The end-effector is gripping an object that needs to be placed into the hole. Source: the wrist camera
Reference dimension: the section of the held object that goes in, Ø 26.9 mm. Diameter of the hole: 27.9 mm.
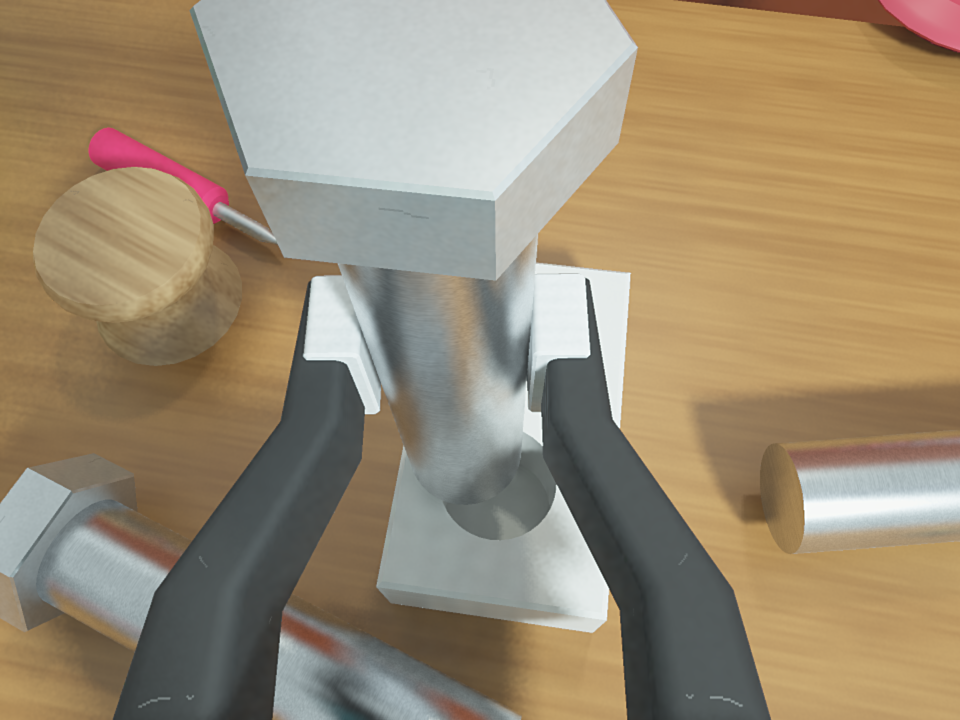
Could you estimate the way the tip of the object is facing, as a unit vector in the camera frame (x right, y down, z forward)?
[0.03, 0.42, 0.91]

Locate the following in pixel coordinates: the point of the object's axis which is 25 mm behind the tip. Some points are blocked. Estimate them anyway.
x=460, y=412

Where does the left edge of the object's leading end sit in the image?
x=409, y=453

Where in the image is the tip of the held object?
x=465, y=449

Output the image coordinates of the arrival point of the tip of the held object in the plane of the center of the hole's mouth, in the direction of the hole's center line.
x=465, y=451

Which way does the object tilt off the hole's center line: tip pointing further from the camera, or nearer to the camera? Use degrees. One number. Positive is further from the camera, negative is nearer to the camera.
0

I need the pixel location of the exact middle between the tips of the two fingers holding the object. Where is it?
x=451, y=310

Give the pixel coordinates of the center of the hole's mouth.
x=497, y=481

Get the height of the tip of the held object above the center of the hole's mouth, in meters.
0.0013

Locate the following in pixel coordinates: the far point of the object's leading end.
x=462, y=397

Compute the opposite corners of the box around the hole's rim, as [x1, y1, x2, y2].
[439, 426, 556, 540]

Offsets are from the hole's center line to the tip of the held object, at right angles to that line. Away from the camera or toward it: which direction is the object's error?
Away from the camera.

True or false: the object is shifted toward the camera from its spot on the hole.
False

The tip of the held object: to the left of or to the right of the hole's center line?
Left

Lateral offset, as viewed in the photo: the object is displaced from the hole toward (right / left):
Left
